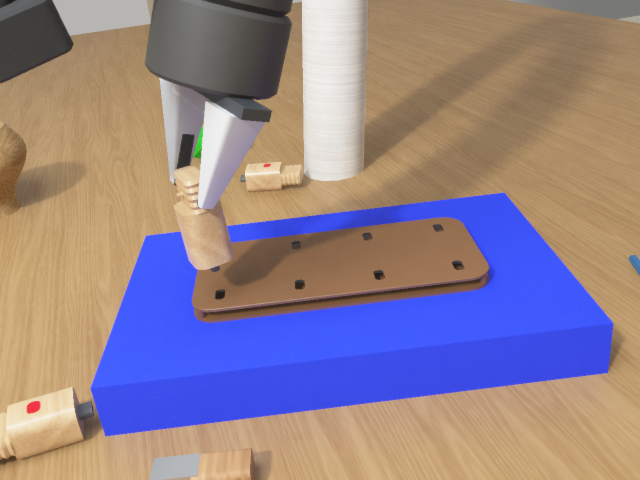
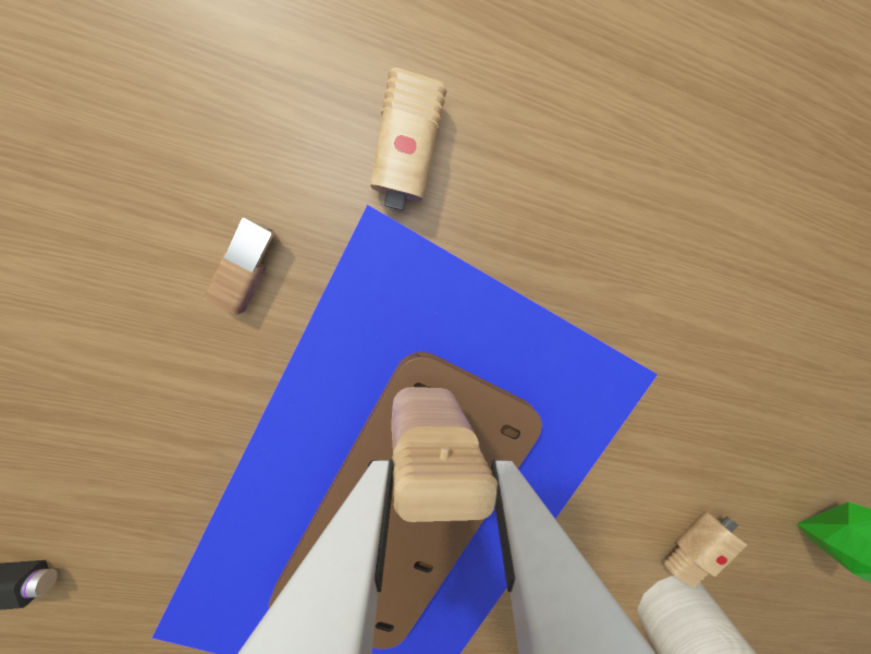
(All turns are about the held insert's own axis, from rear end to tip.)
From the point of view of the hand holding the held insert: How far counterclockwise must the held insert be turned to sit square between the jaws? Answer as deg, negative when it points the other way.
6
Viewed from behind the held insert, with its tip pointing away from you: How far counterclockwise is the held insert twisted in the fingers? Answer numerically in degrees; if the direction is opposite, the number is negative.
-6
